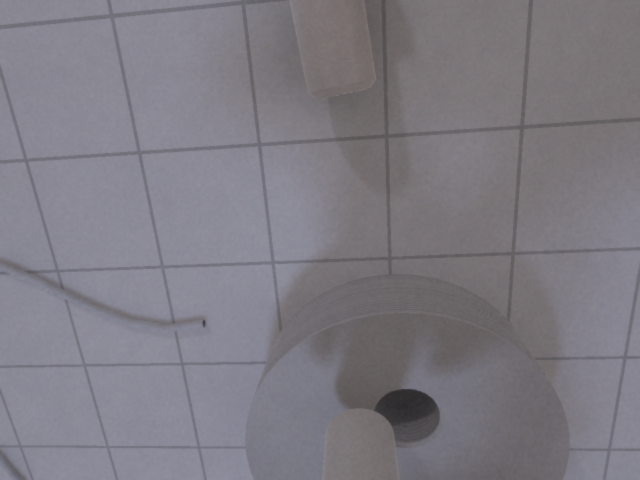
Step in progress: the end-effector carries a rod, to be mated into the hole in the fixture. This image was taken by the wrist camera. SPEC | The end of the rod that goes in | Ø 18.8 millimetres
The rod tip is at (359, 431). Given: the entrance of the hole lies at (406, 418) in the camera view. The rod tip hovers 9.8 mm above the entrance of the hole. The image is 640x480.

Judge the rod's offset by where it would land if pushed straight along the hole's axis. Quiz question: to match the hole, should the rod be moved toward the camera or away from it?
Away from it
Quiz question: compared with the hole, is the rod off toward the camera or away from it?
Toward it
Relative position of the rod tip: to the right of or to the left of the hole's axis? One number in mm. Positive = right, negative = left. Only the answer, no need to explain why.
-13.8
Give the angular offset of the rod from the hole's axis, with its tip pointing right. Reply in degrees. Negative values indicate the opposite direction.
-1
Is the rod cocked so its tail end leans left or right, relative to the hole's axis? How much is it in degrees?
1 deg right
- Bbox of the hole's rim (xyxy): [373, 391, 440, 445]
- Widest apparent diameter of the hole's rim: 67 px
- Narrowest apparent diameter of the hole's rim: 54 px
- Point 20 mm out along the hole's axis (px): (414, 471)
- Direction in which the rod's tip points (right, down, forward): [0.07, -0.34, 0.94]
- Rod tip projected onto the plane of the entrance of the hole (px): (359, 408)
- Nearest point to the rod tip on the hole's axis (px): (410, 442)
